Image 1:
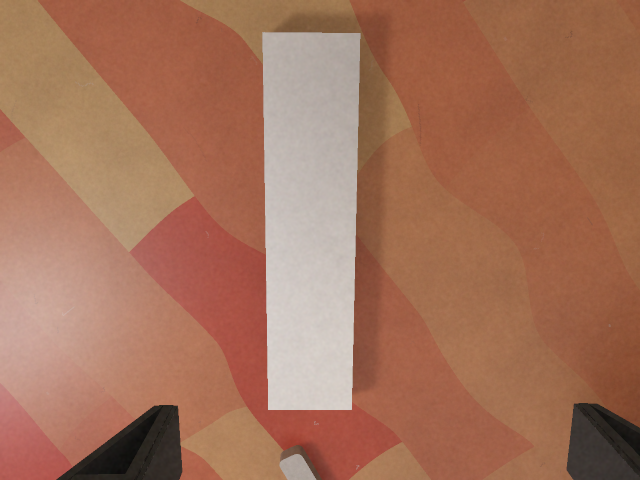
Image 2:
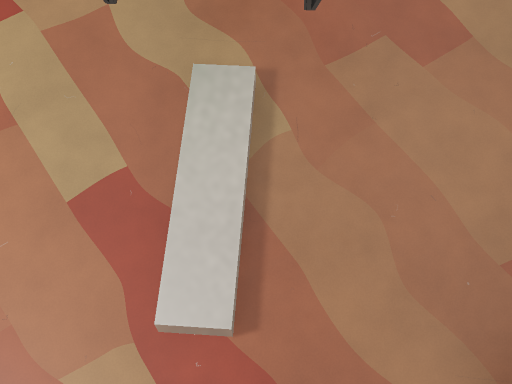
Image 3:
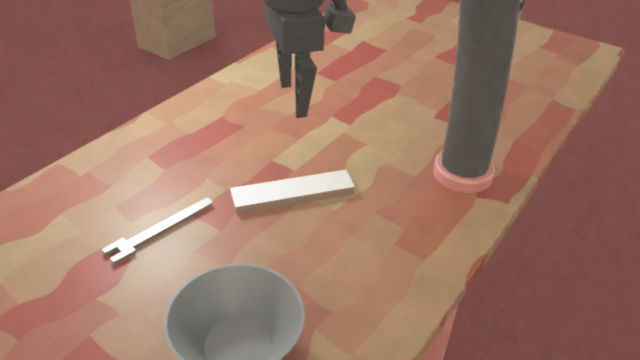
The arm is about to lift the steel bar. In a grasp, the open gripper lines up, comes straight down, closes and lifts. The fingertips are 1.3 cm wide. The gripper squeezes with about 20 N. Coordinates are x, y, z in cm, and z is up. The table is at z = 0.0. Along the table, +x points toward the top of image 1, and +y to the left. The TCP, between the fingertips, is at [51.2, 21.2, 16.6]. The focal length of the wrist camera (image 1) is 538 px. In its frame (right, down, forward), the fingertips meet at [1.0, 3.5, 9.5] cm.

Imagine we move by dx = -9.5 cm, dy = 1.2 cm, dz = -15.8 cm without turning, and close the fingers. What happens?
The fingers miss it, and close on air.
